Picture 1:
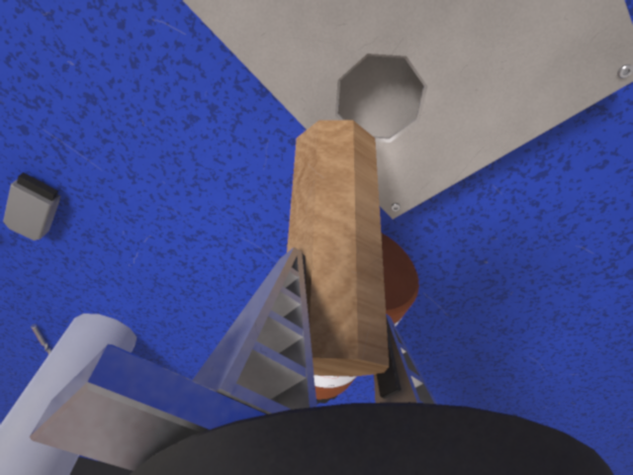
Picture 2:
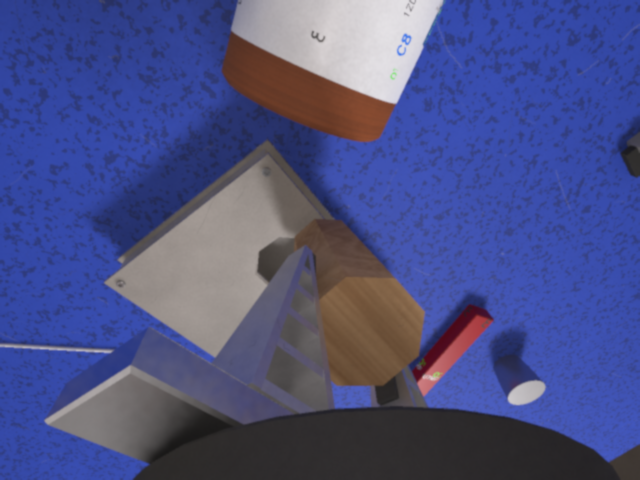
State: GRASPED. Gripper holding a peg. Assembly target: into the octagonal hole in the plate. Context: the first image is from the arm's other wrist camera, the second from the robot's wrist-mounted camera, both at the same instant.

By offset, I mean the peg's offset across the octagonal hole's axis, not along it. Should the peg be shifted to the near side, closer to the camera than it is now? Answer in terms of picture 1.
Yes

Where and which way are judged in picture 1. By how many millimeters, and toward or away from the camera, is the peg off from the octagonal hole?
14.8 mm away from the camera.

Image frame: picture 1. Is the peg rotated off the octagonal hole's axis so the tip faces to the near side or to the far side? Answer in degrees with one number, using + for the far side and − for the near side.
-19

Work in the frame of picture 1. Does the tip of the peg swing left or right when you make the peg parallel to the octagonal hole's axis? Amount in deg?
Right, 2 degrees

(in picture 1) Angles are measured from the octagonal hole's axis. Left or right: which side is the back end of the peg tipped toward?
Right

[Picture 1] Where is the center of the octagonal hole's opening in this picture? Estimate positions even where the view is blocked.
(379, 101)

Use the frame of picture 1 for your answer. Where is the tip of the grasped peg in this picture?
(335, 149)

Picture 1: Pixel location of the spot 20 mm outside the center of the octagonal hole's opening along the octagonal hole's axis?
(381, 124)

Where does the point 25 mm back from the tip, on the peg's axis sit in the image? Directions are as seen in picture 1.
(334, 202)

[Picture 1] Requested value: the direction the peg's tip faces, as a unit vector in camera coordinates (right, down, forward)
[0.04, -0.87, 0.48]

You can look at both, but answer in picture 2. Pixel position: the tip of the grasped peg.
(325, 250)

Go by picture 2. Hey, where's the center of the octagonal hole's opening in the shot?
(288, 264)

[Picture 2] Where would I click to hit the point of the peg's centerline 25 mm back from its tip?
(333, 266)

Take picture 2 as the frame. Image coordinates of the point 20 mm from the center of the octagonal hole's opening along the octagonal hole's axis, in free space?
(291, 290)

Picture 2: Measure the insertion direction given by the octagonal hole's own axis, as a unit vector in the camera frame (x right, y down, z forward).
[-0.13, -0.53, 0.84]

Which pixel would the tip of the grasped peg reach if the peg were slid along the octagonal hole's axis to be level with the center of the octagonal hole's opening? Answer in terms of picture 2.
(322, 239)

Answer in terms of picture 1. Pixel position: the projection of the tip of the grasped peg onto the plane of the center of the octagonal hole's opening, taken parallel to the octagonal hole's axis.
(336, 137)

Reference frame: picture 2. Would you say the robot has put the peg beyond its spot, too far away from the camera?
No

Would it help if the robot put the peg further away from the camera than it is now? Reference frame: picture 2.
Yes

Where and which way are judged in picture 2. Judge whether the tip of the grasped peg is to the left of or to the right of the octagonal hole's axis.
Right

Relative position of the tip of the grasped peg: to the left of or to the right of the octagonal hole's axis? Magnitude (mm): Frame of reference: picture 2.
Right, 18.9 mm
